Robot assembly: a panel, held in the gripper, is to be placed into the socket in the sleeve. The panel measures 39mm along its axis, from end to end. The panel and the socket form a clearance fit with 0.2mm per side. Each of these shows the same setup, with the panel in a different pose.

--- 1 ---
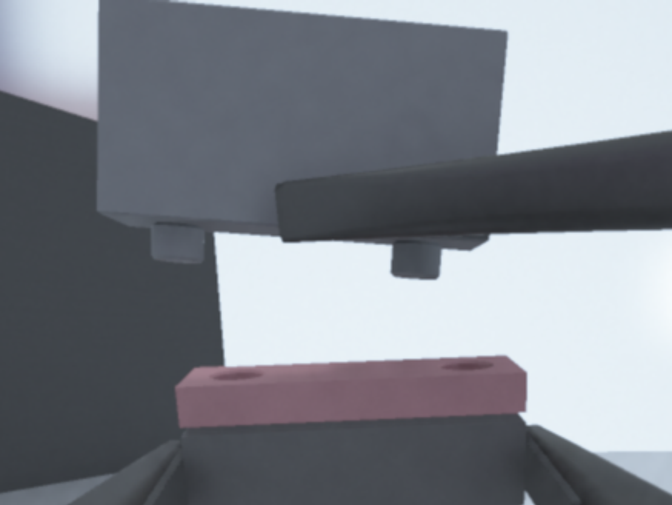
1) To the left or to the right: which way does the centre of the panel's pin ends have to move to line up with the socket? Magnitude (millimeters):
8.8 mm right
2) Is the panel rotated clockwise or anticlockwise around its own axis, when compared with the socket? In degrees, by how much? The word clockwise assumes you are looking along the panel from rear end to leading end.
0.0 degrees
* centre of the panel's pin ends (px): (297, 269)
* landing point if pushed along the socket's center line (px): (303, 371)

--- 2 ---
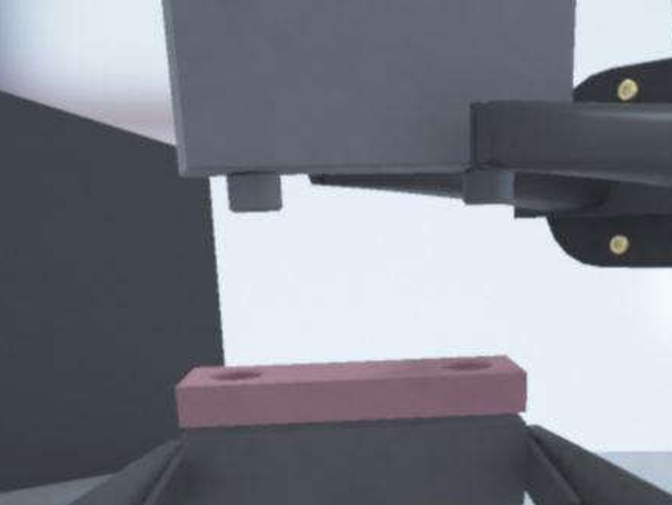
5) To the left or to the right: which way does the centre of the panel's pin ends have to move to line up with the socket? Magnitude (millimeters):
5.5 mm left
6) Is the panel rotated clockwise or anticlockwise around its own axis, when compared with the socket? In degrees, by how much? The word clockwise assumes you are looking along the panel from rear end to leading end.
15.1 degrees anticlockwise
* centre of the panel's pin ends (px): (376, 208)
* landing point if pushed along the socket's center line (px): (382, 368)

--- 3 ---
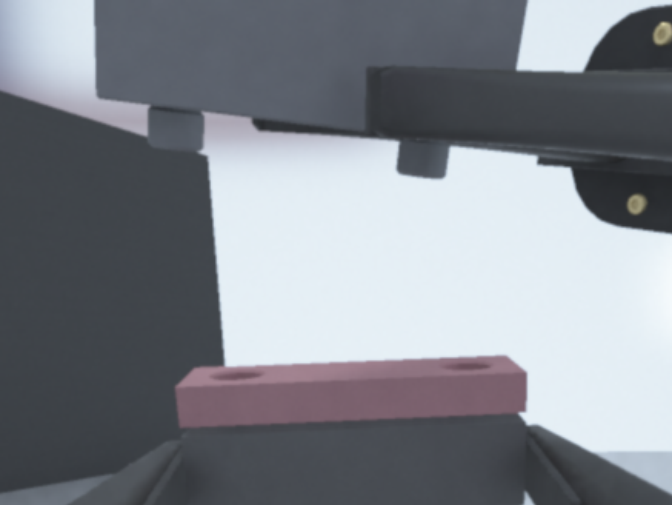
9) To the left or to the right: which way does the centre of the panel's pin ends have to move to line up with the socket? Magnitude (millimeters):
6.8 mm right
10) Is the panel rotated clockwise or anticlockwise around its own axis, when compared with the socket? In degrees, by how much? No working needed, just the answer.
9.1 degrees anticlockwise
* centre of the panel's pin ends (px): (302, 163)
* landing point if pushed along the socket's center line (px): (314, 370)

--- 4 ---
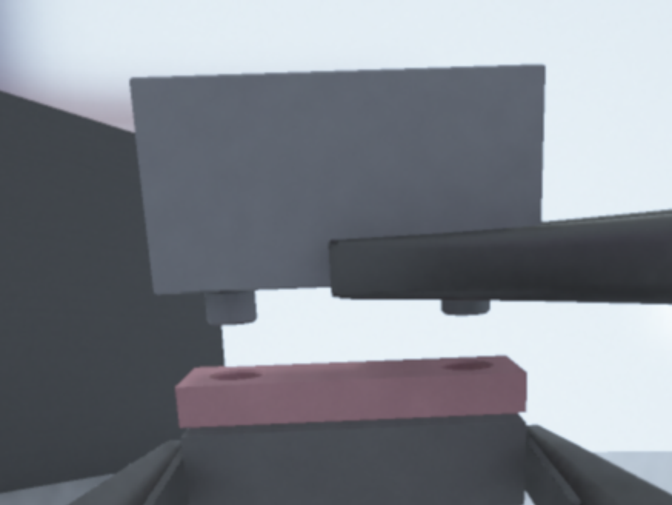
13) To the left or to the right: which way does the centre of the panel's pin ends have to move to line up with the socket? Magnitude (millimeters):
0.0 mm
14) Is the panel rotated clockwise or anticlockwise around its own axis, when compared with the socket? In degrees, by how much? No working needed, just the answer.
0.0 degrees
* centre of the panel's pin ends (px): (349, 318)
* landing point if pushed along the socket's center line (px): (351, 369)

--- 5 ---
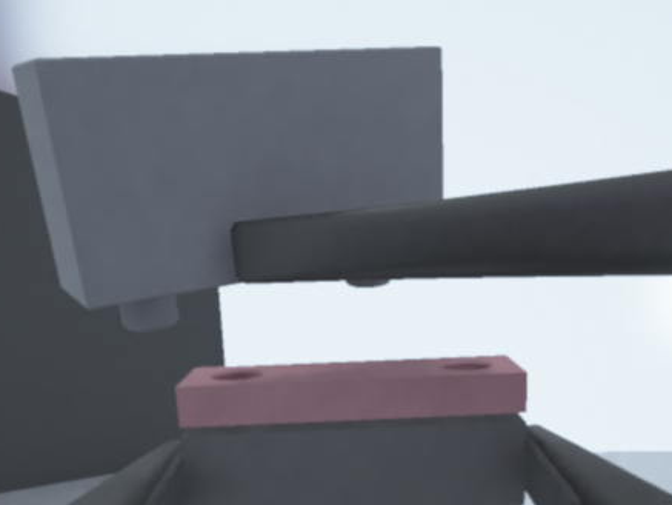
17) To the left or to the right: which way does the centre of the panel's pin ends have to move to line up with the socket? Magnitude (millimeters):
14.3 mm right
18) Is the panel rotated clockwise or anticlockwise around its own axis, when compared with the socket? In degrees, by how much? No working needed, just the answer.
29.3 degrees anticlockwise
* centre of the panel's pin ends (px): (267, 302)
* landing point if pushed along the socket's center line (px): (273, 374)

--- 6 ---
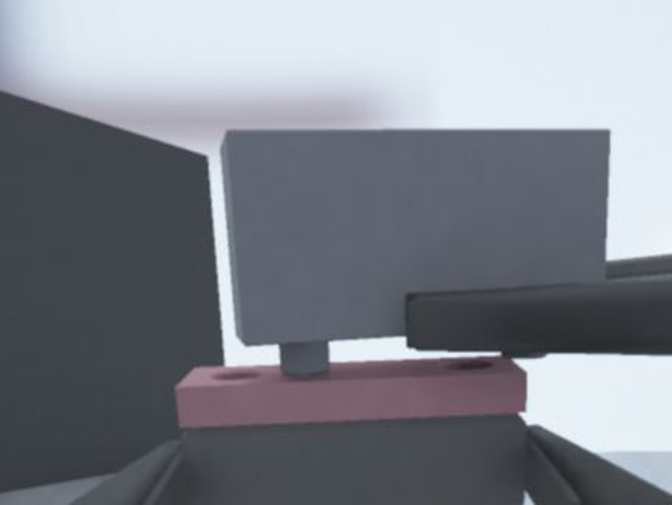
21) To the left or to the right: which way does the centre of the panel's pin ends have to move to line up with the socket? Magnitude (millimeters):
12.2 mm left
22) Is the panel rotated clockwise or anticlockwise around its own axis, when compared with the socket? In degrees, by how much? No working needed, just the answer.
11.9 degrees anticlockwise
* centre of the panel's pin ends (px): (418, 364)
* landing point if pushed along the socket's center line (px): (418, 367)

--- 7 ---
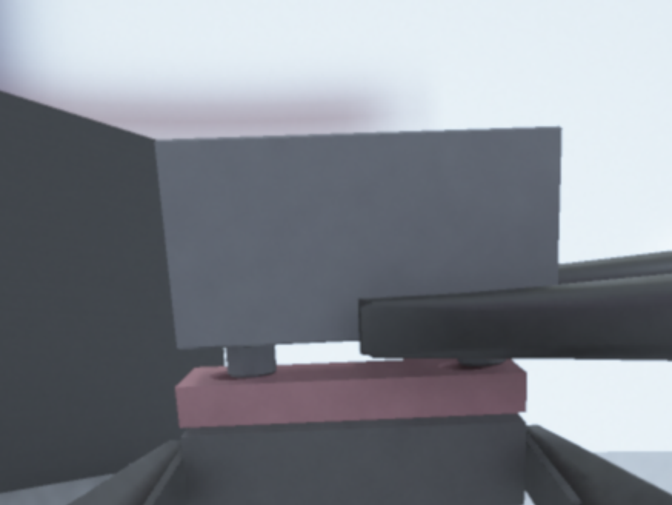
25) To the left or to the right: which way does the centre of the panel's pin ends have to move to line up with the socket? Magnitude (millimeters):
2.9 mm left
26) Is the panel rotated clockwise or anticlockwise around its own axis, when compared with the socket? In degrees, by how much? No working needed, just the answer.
1.5 degrees anticlockwise
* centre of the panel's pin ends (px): (367, 368)
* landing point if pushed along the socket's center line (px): (367, 370)

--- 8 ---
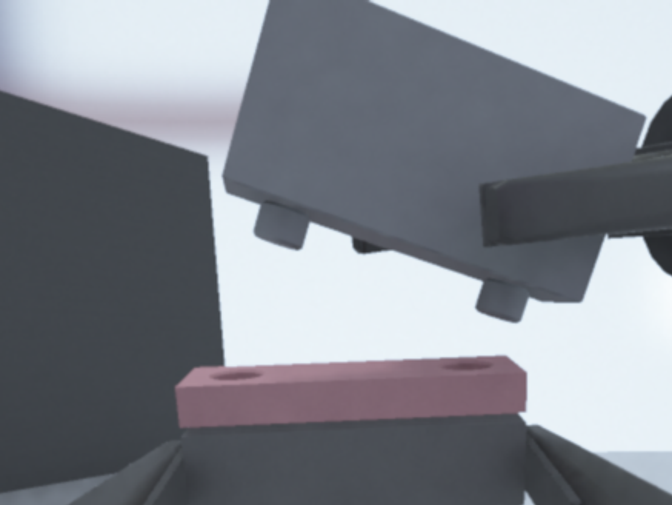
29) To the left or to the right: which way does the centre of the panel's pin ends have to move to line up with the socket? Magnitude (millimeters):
7.4 mm left
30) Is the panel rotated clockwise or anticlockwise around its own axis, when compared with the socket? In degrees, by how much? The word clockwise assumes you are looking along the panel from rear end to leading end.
6.3 degrees anticlockwise
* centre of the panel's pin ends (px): (390, 281)
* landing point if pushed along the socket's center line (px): (392, 367)
